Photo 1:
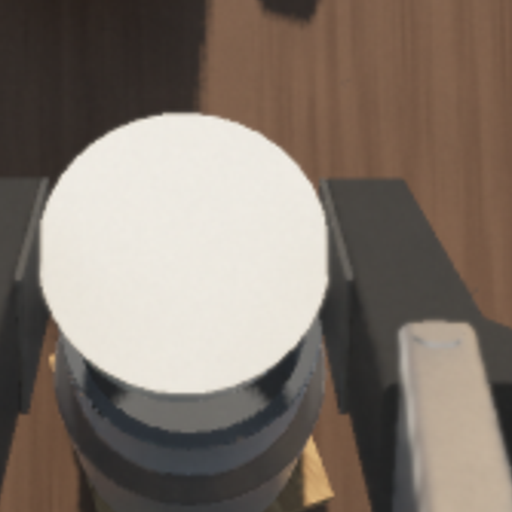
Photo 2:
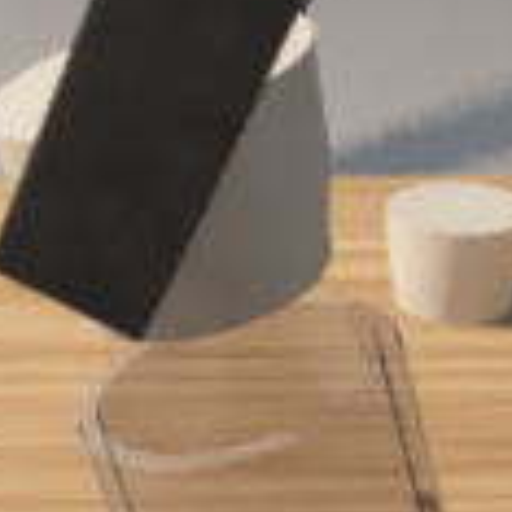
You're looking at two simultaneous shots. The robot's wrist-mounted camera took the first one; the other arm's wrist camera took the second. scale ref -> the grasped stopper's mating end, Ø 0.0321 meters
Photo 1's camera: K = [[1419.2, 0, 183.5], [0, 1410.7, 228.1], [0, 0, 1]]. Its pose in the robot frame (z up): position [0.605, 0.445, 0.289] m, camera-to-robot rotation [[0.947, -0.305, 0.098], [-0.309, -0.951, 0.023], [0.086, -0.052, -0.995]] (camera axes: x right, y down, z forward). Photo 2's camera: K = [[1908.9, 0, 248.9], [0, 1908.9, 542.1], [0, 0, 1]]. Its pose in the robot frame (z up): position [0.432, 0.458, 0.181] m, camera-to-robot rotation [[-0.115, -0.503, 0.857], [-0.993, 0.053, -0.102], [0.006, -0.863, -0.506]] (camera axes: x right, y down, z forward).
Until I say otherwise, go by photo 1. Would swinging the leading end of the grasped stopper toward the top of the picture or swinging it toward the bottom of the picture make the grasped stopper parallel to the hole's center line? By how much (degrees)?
down, 1.2 deg

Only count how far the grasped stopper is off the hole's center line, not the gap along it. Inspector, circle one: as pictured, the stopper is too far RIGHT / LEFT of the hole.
Left
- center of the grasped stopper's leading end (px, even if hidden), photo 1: (181, 297)
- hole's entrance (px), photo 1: (190, 317)
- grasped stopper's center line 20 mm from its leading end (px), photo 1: (183, 257)
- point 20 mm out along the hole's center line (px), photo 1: (191, 279)
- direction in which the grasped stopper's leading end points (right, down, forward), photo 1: [-0.01, 0.29, 0.96]
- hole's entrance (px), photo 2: (236, 374)
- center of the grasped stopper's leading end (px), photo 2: (206, 281)
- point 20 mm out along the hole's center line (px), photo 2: (185, 209)
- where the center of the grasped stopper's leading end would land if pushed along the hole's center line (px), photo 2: (236, 379)
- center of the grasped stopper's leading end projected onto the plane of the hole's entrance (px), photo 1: (181, 319)
